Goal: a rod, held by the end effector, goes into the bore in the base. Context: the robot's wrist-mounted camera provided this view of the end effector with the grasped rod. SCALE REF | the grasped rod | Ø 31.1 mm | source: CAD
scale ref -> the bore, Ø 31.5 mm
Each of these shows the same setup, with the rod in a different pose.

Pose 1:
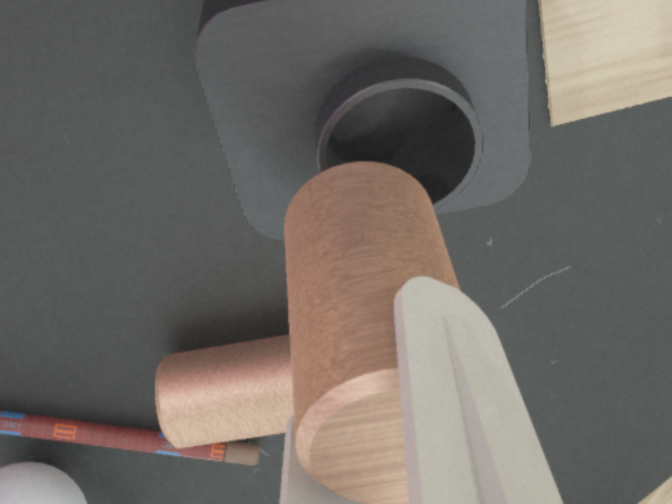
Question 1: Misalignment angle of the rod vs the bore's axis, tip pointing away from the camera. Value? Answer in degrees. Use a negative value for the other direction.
2

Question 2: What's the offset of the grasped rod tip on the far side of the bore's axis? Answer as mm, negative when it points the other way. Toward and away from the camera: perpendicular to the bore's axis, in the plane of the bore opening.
8.6

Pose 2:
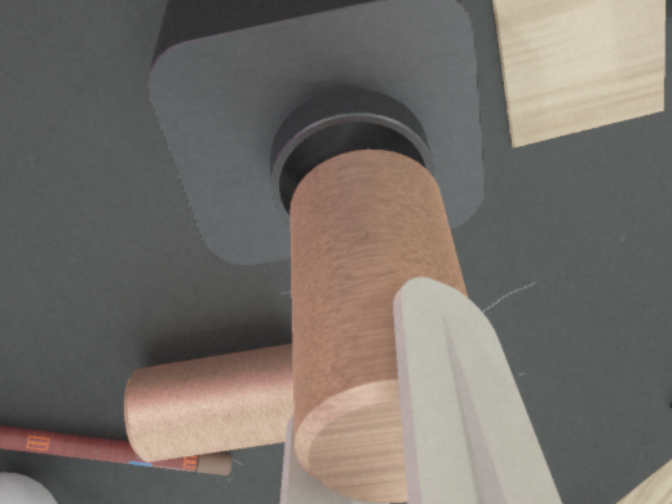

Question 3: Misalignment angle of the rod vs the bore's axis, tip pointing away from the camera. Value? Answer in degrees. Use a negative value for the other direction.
-2

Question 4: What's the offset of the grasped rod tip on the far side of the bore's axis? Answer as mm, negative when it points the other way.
1.4

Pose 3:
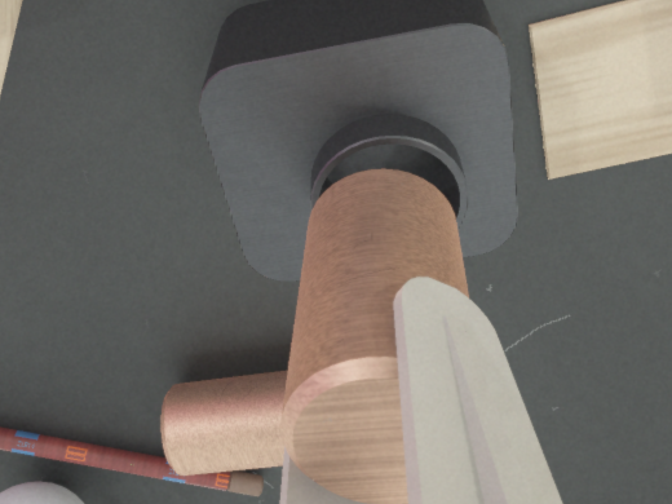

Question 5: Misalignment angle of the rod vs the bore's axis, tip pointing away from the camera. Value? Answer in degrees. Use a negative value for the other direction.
4

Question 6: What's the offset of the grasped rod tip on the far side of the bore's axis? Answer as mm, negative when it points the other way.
-0.9

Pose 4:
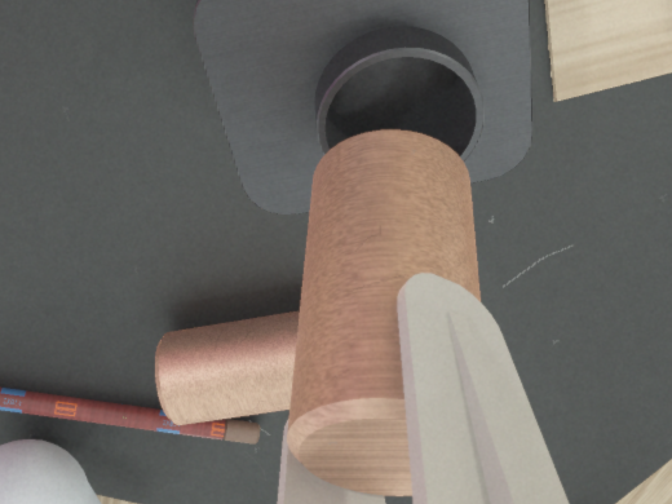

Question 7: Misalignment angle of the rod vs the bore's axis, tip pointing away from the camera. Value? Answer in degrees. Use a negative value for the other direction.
-9

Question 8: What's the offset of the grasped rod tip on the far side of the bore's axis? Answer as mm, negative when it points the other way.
4.8
